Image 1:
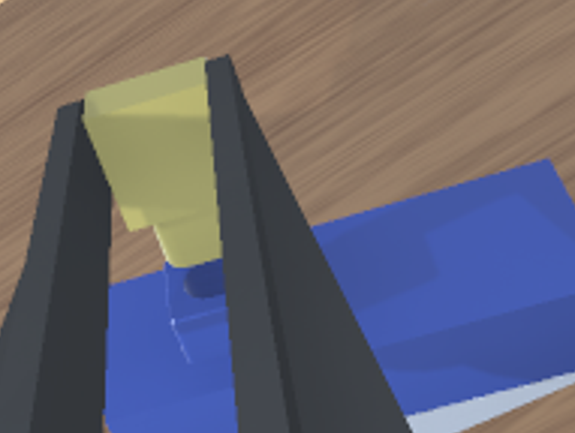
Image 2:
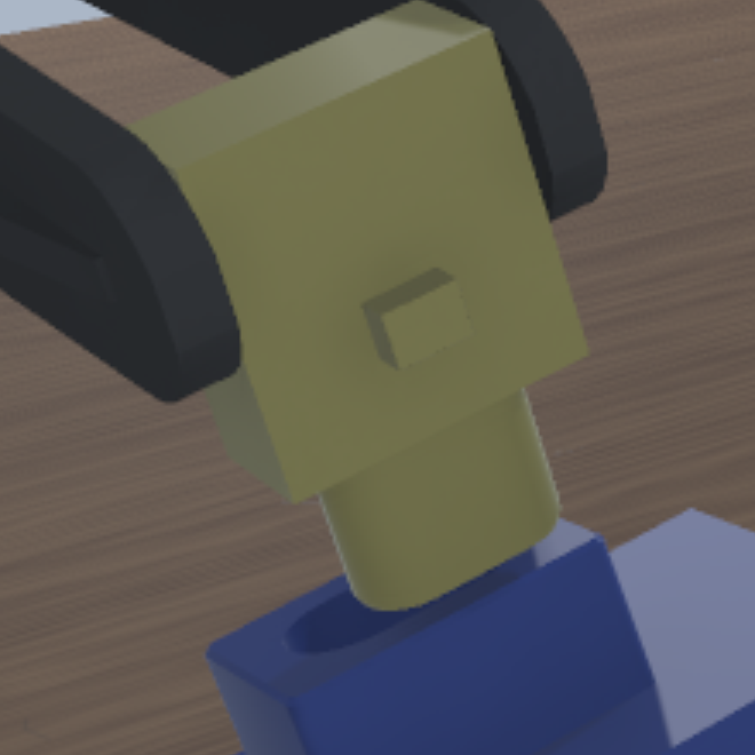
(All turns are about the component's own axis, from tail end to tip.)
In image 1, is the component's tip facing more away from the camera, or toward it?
Away
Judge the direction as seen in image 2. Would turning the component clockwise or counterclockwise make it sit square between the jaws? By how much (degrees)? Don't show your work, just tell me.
0°
